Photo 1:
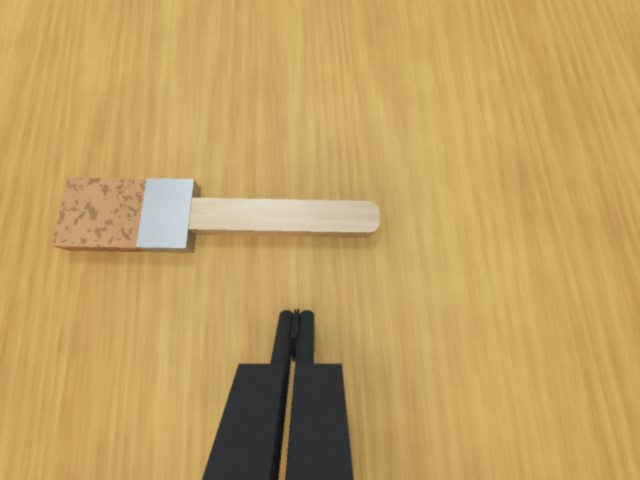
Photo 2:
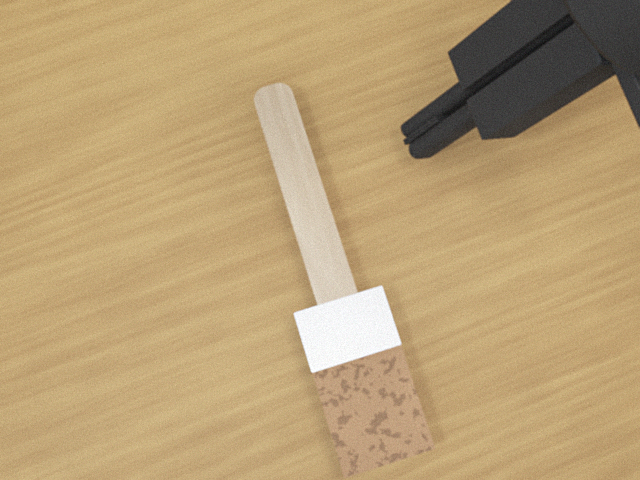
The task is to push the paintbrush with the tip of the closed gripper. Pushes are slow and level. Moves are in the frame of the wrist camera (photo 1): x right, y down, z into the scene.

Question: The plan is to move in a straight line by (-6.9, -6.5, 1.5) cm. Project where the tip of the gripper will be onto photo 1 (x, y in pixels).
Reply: (178, 201)

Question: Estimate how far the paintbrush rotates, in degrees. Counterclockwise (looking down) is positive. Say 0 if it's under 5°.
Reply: 0

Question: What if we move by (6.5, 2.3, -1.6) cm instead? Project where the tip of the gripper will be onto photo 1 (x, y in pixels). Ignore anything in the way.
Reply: (430, 377)

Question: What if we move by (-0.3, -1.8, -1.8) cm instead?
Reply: (289, 291)

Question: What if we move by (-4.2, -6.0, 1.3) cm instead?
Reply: (223, 208)
